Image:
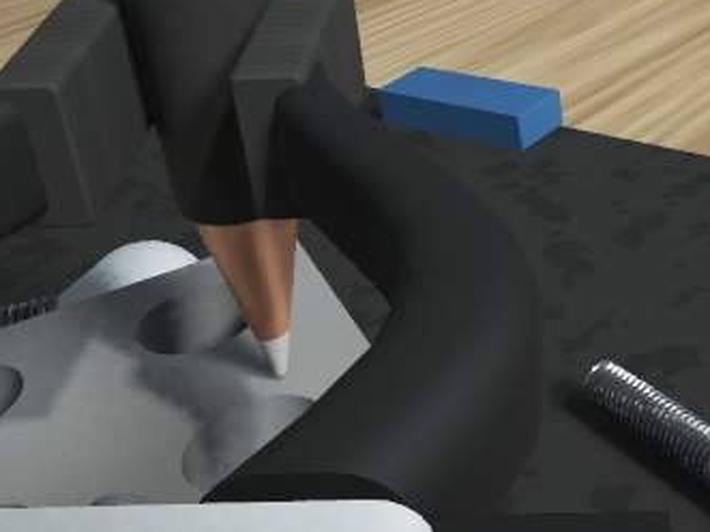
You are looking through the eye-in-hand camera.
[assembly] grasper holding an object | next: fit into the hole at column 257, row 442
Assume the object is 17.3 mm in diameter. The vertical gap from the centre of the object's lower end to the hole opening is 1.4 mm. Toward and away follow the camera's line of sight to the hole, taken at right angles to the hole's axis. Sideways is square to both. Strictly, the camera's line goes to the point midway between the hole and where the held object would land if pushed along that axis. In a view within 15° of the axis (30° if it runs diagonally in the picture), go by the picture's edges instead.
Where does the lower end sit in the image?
(280, 371)
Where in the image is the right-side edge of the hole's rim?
(330, 417)
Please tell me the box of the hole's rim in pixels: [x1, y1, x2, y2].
[181, 394, 331, 495]
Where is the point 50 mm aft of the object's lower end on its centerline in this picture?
(215, 58)
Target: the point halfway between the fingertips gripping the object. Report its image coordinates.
(228, 30)
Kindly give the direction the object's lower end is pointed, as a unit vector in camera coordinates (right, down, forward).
[0.05, 0.88, 0.47]
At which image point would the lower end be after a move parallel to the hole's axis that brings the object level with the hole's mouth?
(282, 379)
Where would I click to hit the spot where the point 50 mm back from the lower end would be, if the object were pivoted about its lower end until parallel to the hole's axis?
(199, 40)
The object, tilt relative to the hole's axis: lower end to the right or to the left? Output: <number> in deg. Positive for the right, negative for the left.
-1.4
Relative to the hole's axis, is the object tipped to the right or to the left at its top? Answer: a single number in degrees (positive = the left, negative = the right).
-1.4
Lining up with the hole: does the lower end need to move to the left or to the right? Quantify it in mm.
left, 5 mm
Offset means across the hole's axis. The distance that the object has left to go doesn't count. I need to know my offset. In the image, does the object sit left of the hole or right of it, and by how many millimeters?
Right of it, 5 mm
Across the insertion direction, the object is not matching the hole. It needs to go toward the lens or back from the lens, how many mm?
Toward the lens, 12 mm.
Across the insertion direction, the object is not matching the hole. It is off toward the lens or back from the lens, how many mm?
Back from the lens, 12 mm.
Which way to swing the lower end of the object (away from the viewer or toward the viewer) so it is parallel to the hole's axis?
toward
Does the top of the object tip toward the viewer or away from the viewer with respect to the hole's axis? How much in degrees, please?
toward, 8.2 degrees
